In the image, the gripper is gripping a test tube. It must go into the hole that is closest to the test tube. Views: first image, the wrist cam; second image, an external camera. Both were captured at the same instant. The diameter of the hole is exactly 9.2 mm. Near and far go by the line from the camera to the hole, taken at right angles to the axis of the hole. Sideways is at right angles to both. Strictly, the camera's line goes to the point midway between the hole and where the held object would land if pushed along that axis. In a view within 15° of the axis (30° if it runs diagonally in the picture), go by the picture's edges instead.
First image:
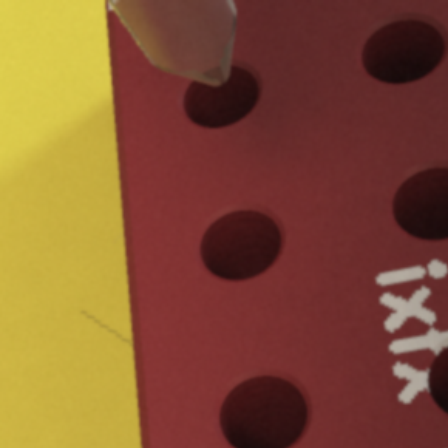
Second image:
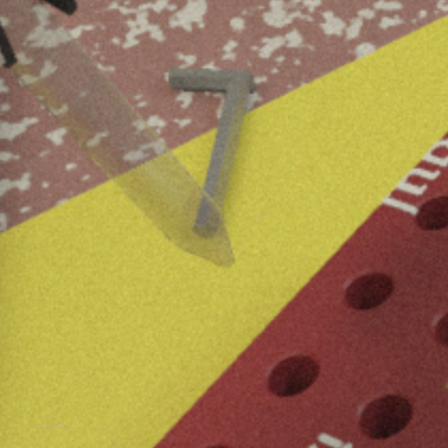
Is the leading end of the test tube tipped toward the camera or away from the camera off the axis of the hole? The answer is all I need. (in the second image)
toward

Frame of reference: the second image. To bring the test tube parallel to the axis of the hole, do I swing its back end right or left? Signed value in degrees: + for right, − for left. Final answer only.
7

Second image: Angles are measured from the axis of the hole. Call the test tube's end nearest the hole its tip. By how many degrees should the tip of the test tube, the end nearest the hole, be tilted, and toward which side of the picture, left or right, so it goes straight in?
7° to the left

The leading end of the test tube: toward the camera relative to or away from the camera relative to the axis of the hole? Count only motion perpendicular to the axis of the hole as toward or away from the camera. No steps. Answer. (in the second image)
toward
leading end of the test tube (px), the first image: (218, 75)
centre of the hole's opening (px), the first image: (239, 242)
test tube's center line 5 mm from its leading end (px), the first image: (199, 46)
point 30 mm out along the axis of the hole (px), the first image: (178, 76)
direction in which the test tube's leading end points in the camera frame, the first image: [0.47, 0.33, 0.82]
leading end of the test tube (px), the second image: (228, 262)
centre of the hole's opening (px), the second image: (291, 373)
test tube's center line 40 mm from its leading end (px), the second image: (34, 44)
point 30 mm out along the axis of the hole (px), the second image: (207, 250)
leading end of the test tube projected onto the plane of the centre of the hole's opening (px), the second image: (306, 379)
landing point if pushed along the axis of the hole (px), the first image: (269, 234)
